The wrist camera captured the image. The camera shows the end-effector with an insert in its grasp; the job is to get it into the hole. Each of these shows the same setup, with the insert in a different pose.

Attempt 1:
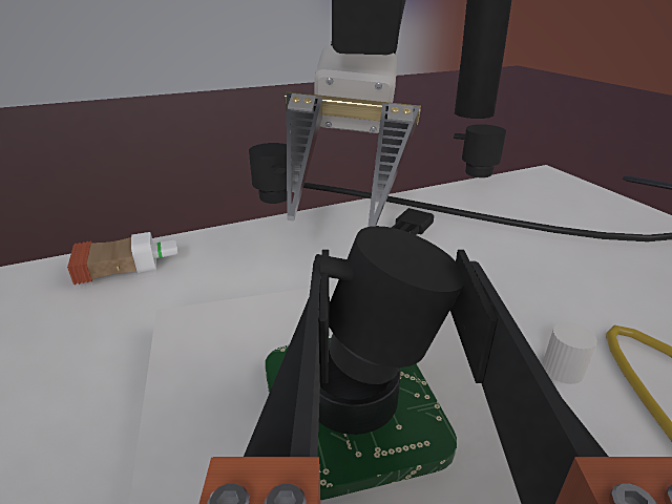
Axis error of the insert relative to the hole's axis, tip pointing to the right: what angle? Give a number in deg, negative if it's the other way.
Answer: -18.4

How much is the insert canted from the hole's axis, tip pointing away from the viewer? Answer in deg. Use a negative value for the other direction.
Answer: -3.1

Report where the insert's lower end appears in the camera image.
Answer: (362,357)

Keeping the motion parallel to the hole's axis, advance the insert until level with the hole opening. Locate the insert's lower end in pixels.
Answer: (362,375)

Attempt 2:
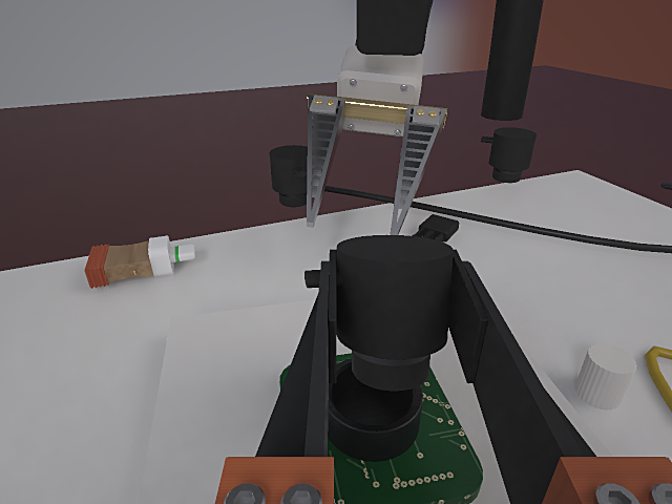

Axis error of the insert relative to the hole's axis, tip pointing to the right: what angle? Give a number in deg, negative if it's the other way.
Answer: +1.7

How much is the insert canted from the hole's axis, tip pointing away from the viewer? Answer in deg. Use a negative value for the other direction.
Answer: -16.4

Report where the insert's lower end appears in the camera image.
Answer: (390,371)

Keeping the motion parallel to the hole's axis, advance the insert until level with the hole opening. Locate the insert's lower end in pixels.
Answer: (388,390)

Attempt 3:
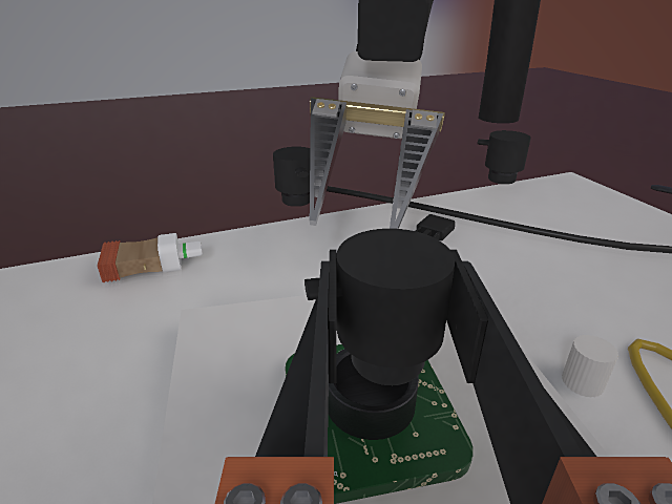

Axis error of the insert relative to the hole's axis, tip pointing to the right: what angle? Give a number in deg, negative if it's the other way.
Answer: +0.2

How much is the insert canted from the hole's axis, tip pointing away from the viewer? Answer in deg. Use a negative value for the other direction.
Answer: -0.1

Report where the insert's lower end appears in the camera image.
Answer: (387,359)

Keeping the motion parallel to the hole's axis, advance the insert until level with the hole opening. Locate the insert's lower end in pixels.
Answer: (385,382)

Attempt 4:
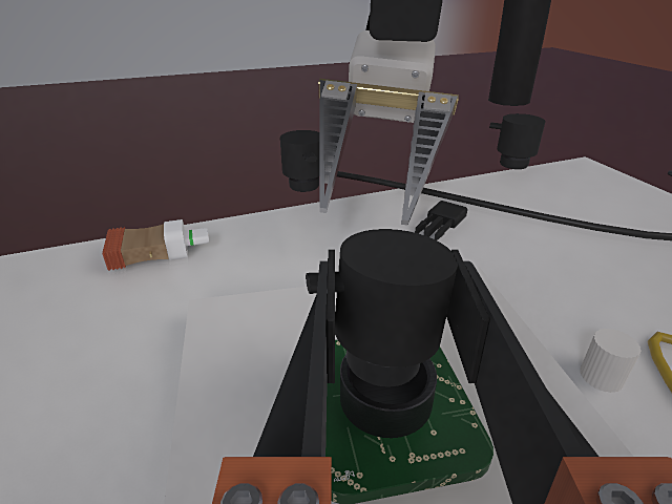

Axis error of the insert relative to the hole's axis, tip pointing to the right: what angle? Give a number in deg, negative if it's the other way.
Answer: -3.1

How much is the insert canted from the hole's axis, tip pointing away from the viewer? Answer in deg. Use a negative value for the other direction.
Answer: -5.1

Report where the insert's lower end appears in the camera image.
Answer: (382,361)

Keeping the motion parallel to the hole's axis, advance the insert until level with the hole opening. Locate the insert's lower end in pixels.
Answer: (381,373)

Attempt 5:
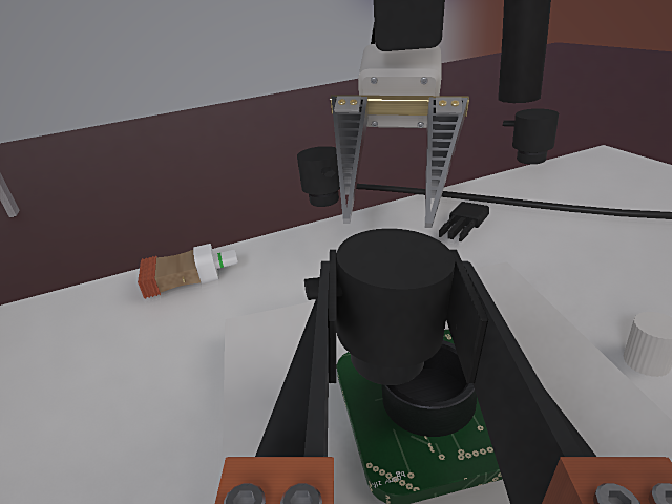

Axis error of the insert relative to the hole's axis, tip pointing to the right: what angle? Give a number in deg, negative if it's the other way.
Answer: -5.8

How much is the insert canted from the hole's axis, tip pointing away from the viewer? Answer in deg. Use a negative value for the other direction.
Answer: -0.8

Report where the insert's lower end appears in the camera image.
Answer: (387,359)

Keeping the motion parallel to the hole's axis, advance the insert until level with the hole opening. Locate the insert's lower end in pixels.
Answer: (388,375)

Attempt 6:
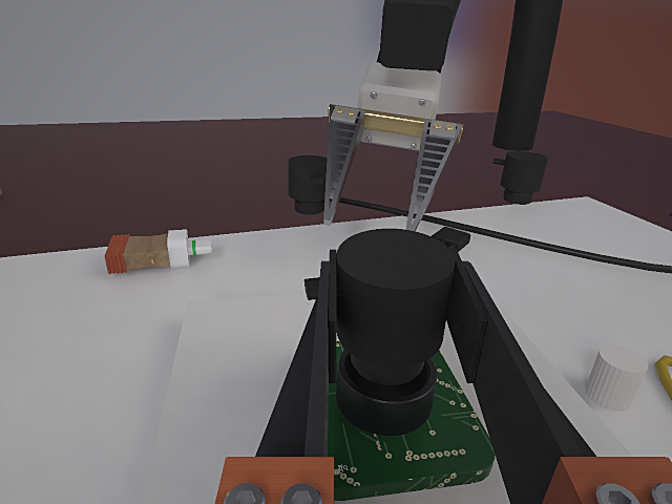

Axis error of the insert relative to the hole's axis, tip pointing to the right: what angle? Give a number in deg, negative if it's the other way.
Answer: +1.4

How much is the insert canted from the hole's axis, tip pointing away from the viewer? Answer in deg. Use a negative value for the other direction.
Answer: +4.3

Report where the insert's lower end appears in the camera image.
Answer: (387,359)

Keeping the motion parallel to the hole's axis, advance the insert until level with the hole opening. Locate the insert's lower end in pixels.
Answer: (386,361)

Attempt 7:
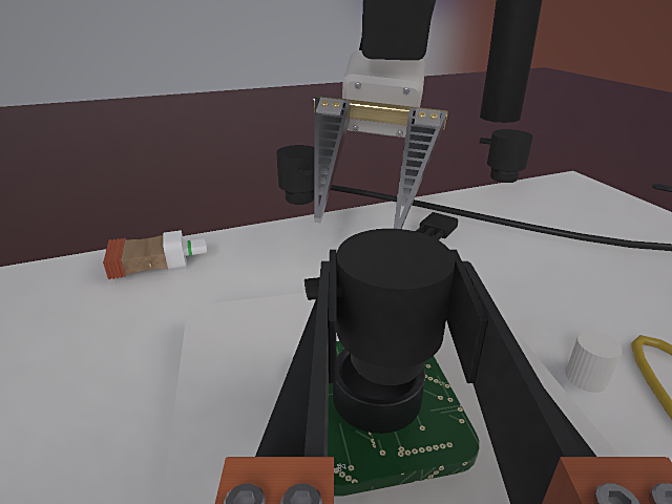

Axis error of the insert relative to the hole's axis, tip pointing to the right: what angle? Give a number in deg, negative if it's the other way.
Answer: 0.0

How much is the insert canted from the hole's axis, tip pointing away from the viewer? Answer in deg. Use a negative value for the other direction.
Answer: 0.0

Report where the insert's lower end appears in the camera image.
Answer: (387,359)

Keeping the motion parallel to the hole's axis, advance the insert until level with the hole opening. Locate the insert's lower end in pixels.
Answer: (385,381)

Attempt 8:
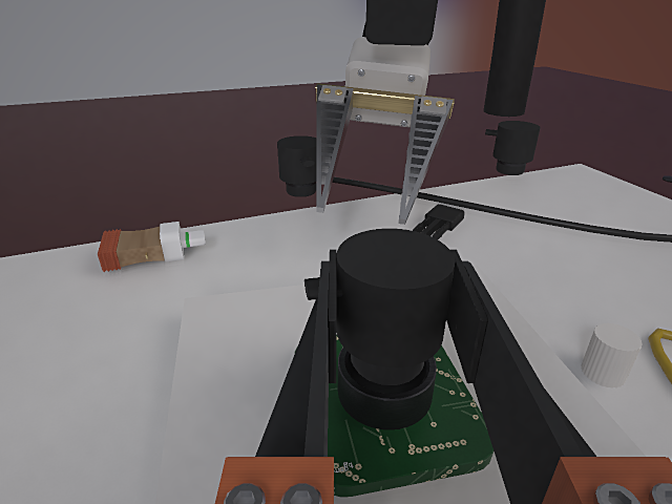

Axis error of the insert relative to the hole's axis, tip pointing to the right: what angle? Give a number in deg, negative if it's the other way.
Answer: 0.0

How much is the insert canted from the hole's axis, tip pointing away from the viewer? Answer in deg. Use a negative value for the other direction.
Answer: 0.0

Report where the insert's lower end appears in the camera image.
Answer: (387,359)

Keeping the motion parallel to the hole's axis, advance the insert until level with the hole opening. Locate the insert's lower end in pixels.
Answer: (386,361)
